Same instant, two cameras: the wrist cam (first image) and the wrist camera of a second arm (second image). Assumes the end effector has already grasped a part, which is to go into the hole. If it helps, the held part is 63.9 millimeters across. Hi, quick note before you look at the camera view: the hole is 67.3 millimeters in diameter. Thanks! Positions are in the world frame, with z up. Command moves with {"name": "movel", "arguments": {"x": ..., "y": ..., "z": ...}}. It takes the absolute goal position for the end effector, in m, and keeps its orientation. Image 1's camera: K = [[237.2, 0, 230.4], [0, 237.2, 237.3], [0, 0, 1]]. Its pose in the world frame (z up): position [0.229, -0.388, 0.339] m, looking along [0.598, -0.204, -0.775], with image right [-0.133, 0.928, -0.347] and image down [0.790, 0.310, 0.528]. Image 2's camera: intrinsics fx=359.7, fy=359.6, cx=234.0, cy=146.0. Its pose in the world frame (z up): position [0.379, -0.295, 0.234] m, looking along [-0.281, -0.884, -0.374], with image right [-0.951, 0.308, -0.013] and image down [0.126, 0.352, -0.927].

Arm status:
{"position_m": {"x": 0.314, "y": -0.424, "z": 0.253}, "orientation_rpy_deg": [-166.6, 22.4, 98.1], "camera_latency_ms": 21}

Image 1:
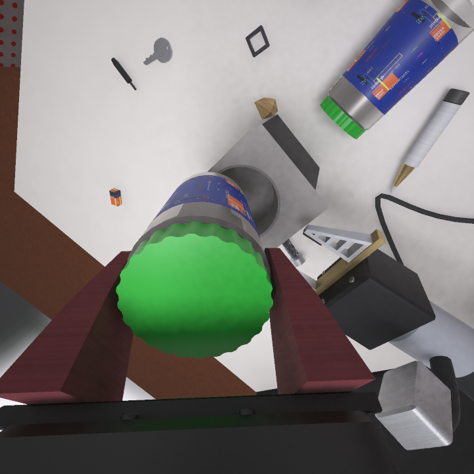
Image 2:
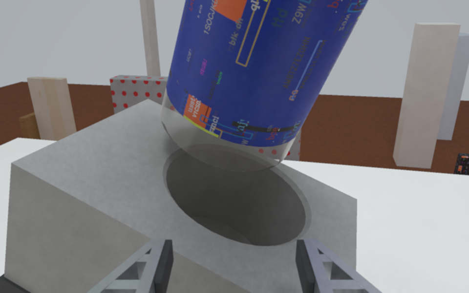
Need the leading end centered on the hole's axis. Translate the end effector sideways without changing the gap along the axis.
{"name": "movel", "arguments": {"x": 0.309, "y": -0.400, "z": 0.246}}
